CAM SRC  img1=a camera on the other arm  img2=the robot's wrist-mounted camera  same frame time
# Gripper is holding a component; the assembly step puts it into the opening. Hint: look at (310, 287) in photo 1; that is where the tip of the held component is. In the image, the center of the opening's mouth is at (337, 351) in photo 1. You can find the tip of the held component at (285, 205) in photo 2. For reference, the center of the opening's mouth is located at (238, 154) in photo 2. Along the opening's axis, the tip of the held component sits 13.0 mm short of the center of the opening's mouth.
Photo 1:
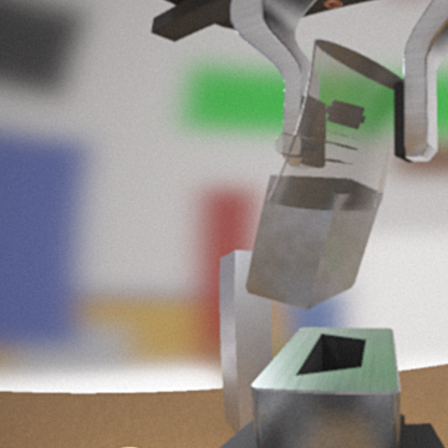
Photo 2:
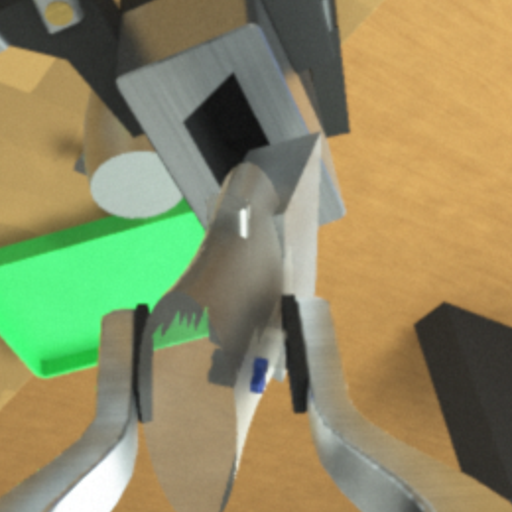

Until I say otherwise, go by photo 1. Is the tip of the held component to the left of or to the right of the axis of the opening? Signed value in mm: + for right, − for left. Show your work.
Tip at (310, 287), opening at (337, 351)
Gap along the axis ≈ 13.0 mm
Pushed straight in, it lands at (312, 347)
Its miss has a component of 24.5 px left
Scale that way ≈ 4.7 px/mm
Offset = 24.5 / 4.7 = 5.2 mm
=> -5.2
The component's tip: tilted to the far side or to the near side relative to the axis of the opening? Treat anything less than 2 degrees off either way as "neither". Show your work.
If it were straight, the component would be seen about 83° from end-on
It's seen about 67° from end-on
Its rear end leans 83 - 67 = 16° to the near side, so its tip points to the far side
=> Far side
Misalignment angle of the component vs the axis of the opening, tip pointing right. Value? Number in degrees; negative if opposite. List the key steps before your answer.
Tip at (310, 287)
30 mm back along its center line: (350, 148)
If it were straight, that would be at (310, 145)
The difference has a component of 39.3 px right
At about 4.96 px/mm, that's 39.3 / 4.96 = 7.9 mm
Its rear end leans asin(7.9 / 30) = 15° that way, so its tip points left
=> -15
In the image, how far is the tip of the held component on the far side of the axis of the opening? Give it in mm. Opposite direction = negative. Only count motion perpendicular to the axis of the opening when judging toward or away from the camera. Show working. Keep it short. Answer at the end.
Photo 1: tip at (310, 287), opening at (337, 351)
Photo 2: tip at (285, 205), opening at (238, 154)
Let g be the gap along the axis, d the offset away from photo 1's camera, and s the offset to the right in photo 1
s ≈ -5.2 mm
In photo 1 it looks 13.5 mm out along the axis: 0.96 g + 0.29 d + 0.01 s = 13.5
In photo 2 it looks 8.9 mm out along the axis: 0.61 g + 0.71 d + 0.34 s = 8.9
Solving: g = 12.9 mm, d = 3.9 mm
=> +3.9
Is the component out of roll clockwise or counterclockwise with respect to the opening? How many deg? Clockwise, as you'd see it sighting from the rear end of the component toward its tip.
Clockwise, 21 degrees
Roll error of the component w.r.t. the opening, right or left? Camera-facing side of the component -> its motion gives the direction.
Left
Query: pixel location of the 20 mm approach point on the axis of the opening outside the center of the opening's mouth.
(335, 254)
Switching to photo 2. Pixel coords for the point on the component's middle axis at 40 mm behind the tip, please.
(203, 387)
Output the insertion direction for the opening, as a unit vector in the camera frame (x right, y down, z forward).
[-0.04, -0.63, 0.78]
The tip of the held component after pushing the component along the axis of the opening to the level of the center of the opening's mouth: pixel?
(276, 155)
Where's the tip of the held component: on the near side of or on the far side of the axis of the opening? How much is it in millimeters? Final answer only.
Far side, 1.4 mm
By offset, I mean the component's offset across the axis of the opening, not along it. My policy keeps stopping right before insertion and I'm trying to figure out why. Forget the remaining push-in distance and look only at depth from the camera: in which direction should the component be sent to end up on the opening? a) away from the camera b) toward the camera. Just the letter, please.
b
